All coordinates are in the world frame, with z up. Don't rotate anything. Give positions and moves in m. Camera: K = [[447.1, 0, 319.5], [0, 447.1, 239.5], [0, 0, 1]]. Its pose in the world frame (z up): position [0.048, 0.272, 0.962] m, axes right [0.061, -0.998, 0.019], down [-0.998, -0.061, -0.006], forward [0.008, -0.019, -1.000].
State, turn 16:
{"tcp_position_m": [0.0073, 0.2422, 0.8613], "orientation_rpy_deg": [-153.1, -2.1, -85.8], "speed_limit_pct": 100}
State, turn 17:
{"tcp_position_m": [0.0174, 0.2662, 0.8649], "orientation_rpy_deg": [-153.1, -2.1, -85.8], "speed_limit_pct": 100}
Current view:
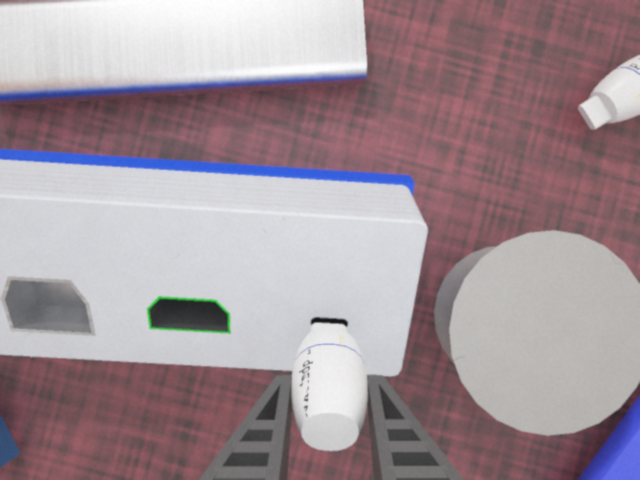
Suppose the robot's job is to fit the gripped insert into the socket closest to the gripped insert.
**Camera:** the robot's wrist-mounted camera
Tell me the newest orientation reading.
[-153.1, -2.1, -85.8]

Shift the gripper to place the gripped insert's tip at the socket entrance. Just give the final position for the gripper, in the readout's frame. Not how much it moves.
[0.0182, 0.2661, 0.8632]

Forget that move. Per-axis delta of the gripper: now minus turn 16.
[0.0101, 0.0240, 0.0036]
